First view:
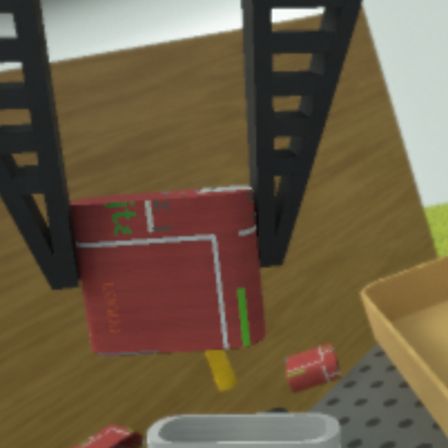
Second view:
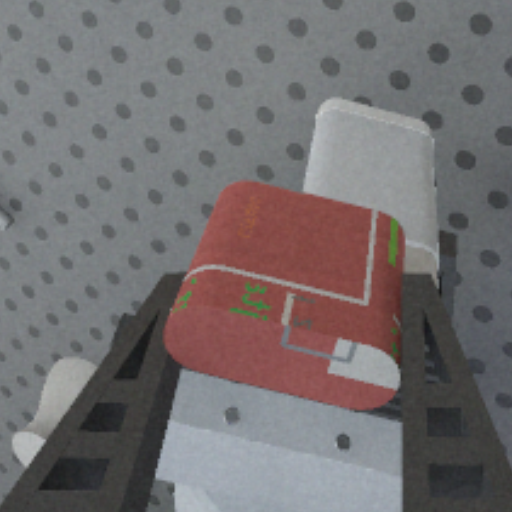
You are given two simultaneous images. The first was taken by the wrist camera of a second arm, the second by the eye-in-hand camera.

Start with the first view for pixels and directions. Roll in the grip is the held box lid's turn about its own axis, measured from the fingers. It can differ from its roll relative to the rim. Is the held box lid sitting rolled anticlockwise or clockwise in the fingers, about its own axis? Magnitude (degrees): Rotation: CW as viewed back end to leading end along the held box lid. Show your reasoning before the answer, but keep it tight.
Across its leading end, its midline runs from (95, 346) to (265, 336)
Square in the fingers, that would run from (90, 355) to (264, 328)
So it's rolled about 16° clockwise
Answer: Clockwise, 16°
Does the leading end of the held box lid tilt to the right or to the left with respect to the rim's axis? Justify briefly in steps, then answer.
Leading end at (179, 341)
20 mm back along its center line: (167, 242)
If it were straight, that would be at (169, 242)
The difference has a component of 2.9 px to the left
At about 5.32 px/mm, that's 2.9 / 5.32 = 0.5 mm
Its back end leans asin(0.5 / 20) = 1° that way, so its leading end points to the right
Answer: Right
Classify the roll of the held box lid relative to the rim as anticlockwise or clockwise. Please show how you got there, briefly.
Across its leading end, its midline runs from (95, 346) to (265, 336)
Matched to the rim, that would run from (96, 345) to (265, 337)
So it's rolled about 2° anticlockwise
Answer: Anticlockwise
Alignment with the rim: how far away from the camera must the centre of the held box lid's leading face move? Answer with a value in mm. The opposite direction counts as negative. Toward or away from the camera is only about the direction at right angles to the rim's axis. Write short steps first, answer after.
The first view: leading end at (179, 341), rim at (243, 428)
The second view: leading end at (310, 223), rim at (362, 308)
Let g be the gap along the axis, d the offset away from the first view's camera, and s the offset to the right in the first view
s ≈ -9.9 mm
In the first view it looks 17.9 mm out along the axis: 0.89 g + 0.45 d + 0.02 s = 17.9
In the second view it looks -13.4 mm out along the axis: 0.72 g - 0.69 d - 0.01 s = -13.4
Solving: g = 6.8 mm, d = 26.7 mm
Answer: -26.7
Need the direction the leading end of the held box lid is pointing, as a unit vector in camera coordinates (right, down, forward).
[0.08, 0.97, 0.24]
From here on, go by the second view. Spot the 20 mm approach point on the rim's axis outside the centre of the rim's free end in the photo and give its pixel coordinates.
(357, 396)
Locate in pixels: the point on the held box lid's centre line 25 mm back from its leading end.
(286, 335)
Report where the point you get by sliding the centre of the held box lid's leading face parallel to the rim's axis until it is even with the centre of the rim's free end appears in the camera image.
(315, 198)
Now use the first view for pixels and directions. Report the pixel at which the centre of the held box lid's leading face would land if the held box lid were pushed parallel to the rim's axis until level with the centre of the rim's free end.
(182, 374)
